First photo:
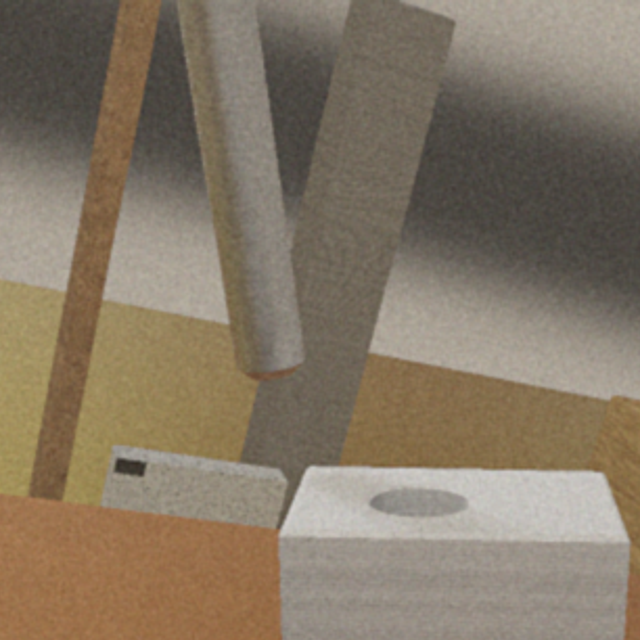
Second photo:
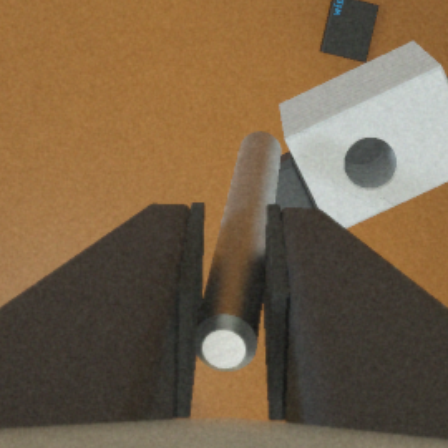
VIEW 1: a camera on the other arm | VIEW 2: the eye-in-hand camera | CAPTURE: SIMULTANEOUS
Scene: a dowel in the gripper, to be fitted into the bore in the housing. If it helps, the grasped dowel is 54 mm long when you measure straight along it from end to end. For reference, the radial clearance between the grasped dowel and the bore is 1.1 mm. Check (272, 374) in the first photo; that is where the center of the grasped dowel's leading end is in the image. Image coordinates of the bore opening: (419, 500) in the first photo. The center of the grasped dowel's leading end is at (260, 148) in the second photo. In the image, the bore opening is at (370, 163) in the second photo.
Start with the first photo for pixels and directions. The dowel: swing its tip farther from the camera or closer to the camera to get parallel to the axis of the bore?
closer
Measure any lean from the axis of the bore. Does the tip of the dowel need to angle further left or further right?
Further left
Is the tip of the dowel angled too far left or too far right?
Too far right
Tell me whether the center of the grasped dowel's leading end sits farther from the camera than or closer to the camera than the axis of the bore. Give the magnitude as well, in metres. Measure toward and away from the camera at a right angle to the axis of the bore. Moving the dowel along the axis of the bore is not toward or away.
farther, 0.013 m
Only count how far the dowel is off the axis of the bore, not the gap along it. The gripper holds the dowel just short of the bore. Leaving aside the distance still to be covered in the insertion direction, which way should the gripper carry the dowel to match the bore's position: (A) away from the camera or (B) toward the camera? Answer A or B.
B
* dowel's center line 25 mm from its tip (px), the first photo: (227, 78)
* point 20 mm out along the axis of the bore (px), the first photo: (421, 252)
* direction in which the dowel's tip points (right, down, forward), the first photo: [0.09, 0.93, 0.36]
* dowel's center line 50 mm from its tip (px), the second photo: (228, 325)
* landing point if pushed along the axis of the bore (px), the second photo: (259, 135)
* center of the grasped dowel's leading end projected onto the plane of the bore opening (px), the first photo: (274, 457)
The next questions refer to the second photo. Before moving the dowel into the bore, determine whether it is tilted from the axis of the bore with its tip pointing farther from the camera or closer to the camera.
closer
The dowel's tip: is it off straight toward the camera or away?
Toward, by 4°.
